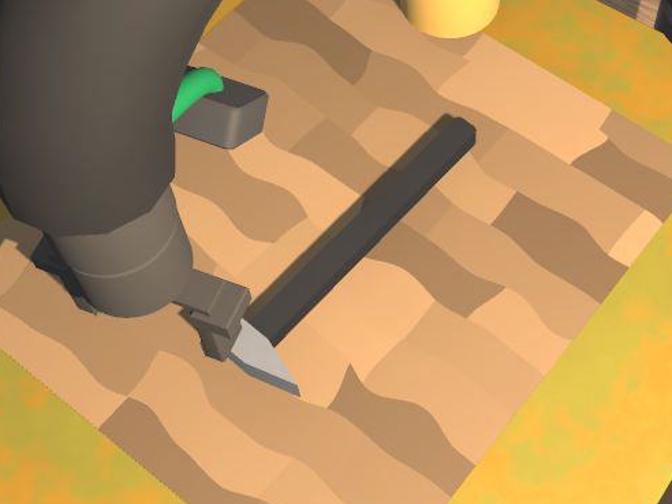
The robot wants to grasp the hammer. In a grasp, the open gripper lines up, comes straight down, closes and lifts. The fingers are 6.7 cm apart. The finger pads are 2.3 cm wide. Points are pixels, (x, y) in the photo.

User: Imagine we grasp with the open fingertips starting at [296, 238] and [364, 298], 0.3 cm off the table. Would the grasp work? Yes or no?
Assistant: Yes
